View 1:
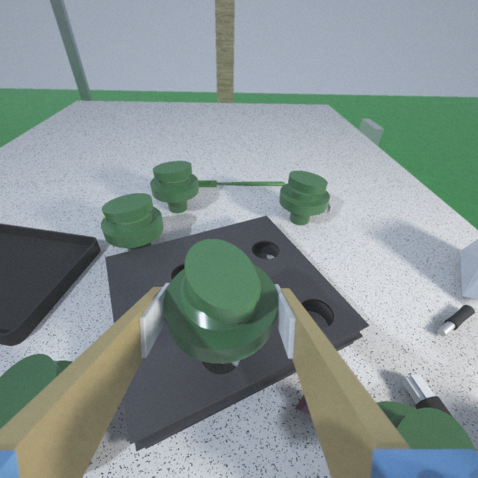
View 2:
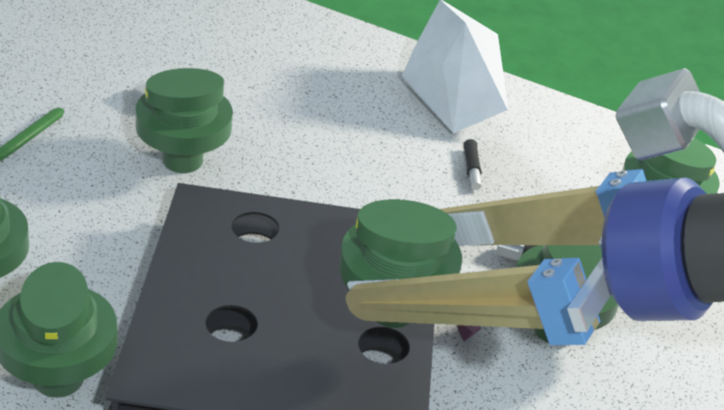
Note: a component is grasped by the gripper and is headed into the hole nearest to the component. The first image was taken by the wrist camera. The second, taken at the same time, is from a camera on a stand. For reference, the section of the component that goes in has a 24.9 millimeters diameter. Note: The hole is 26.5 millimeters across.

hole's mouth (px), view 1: (221, 353)
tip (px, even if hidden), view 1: (222, 336)
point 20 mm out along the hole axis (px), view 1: (220, 337)
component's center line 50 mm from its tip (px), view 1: (220, 281)
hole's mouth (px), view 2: (384, 344)
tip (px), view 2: (392, 311)
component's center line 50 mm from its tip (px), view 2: (405, 234)
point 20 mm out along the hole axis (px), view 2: (388, 316)
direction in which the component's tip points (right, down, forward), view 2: [-0.10, 0.77, 0.62]
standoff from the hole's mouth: 23.0 mm
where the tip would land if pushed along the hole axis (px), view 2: (386, 344)
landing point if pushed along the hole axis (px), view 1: (223, 355)
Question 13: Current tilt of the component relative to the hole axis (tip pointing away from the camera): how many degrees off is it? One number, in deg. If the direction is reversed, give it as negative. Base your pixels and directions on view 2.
+1
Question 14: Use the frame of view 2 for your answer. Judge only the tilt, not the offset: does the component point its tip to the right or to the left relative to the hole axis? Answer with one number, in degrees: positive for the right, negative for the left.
0
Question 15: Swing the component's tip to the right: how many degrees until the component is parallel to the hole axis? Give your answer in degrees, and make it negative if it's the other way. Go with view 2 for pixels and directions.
0
